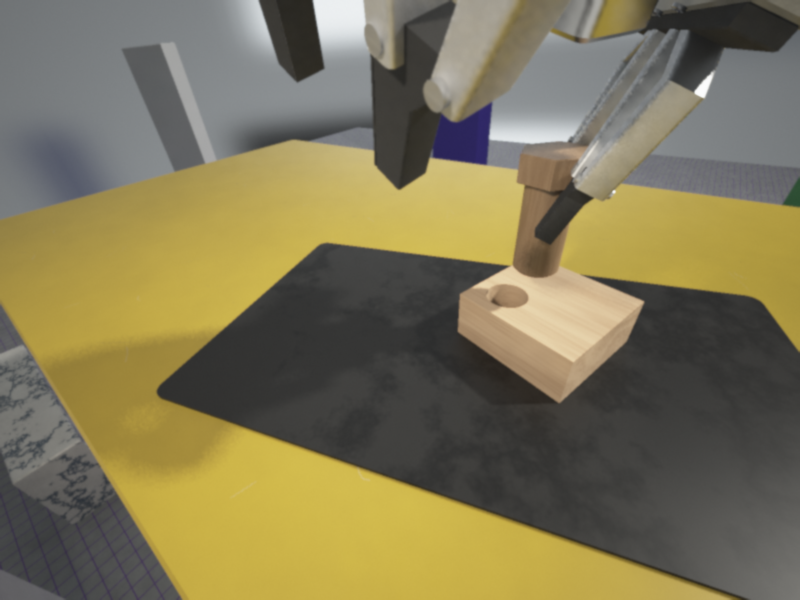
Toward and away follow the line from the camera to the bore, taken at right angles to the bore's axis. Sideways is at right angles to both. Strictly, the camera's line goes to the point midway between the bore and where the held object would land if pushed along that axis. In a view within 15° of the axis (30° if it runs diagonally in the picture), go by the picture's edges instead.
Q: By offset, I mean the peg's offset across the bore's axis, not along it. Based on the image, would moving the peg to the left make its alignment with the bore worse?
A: No

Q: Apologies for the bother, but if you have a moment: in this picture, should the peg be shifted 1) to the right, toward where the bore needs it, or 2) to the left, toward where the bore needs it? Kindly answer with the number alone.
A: 2
